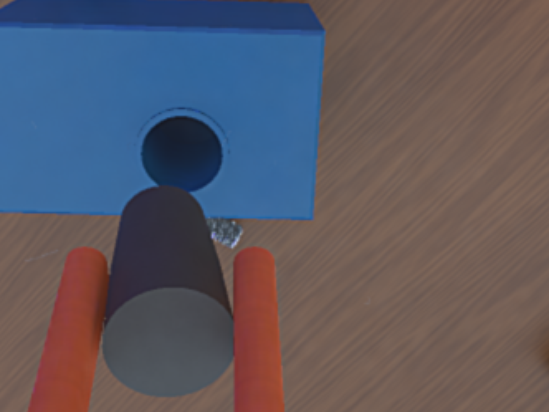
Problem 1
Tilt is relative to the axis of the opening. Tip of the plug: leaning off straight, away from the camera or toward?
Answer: Toward
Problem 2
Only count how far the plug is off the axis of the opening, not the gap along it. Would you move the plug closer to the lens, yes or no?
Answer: Yes
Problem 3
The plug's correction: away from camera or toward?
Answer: Toward the camera.
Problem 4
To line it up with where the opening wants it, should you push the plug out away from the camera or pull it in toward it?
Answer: Pull in
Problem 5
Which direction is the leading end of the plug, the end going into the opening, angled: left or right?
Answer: left
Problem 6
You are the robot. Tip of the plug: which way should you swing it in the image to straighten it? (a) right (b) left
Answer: a
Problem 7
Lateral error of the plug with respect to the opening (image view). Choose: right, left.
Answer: Left
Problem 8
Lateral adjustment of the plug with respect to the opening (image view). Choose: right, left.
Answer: Right
